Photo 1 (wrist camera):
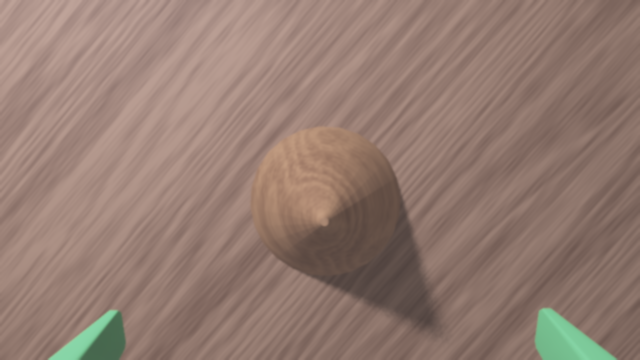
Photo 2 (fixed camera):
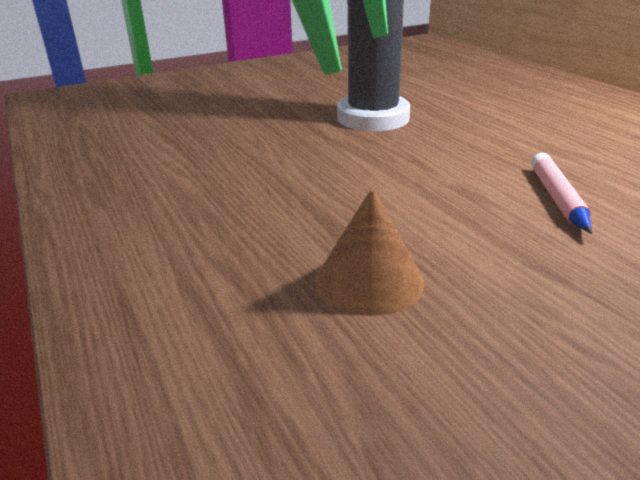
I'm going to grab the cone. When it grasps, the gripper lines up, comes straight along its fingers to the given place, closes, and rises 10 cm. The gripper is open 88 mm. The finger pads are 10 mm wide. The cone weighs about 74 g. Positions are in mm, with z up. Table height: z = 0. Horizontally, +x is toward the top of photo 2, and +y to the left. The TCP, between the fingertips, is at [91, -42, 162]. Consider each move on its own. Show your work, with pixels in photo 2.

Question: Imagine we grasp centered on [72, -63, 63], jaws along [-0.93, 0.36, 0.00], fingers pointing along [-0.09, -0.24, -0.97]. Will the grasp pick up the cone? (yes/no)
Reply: Open fingertips: [370, 252] and [406, 187]
Their height above the table: 63 mm
Way in: clear.
Between the pads: nothing. They close 3 mm to the side of it.
Answer: no

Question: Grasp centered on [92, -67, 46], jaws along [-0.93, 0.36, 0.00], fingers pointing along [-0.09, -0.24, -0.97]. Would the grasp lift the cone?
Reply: Open fingertips: [374, 256] and [407, 195]
Their height above the table: 46 mm
Way in: clear.
The fingers overlap it by 30 mm from their tips.
They meet a corner or a slope.
That's too steep for friction to hold.
Answer: No.
